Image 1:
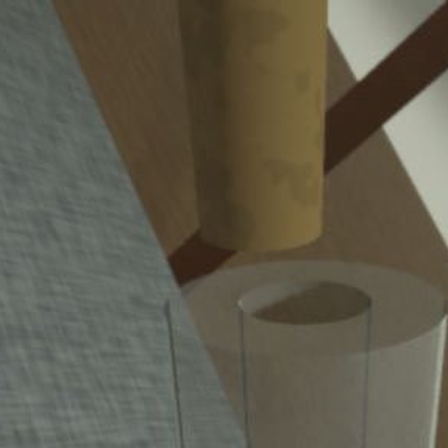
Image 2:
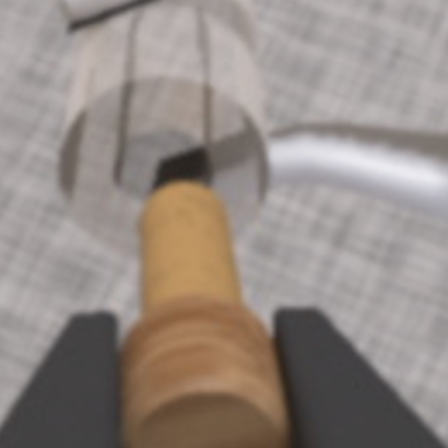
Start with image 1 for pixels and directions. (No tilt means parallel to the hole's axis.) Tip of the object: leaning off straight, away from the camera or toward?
Away

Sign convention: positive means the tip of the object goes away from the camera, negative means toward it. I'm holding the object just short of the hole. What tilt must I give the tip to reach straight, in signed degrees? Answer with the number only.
-3

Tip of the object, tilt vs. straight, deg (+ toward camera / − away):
-3°

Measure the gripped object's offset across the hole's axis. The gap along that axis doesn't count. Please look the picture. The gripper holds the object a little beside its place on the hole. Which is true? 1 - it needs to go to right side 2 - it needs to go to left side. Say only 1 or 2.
1

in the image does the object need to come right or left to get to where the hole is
right

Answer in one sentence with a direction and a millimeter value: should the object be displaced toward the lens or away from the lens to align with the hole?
It should be displaced 0.9 mm away from the lens.
